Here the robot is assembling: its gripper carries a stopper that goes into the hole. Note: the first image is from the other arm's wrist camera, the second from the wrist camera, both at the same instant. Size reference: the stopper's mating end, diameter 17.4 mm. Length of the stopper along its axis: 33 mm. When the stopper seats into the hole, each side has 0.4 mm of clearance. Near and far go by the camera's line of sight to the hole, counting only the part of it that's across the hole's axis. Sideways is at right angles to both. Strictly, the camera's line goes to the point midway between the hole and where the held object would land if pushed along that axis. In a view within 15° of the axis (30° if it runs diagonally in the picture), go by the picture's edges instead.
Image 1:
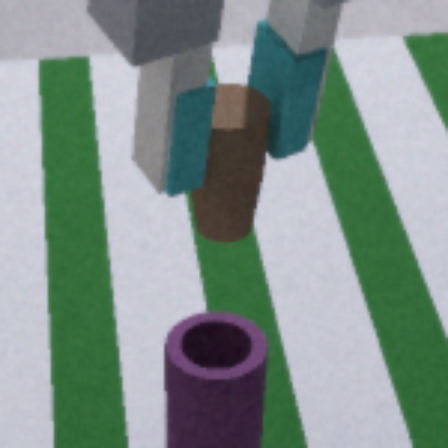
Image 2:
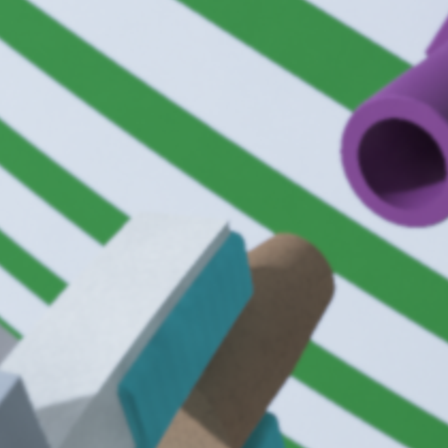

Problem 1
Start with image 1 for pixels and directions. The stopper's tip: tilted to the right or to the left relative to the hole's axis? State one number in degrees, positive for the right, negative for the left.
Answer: 0.0

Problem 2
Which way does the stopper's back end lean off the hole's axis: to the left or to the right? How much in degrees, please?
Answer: 0.0°

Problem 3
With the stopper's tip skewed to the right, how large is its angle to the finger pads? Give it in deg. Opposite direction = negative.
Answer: 0.0

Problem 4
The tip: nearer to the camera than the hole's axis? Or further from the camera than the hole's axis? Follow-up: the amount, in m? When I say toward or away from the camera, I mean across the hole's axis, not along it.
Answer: 0.0005 m nearer
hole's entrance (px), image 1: (216, 344)
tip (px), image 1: (223, 225)
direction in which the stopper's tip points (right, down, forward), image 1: [0.04, 0.74, 0.67]
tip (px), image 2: (296, 273)
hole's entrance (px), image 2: (401, 164)
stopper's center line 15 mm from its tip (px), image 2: (241, 333)
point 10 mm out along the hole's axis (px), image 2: (377, 188)
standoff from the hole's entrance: 0.0387 m
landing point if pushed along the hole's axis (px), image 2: (405, 163)
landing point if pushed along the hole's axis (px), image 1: (219, 345)
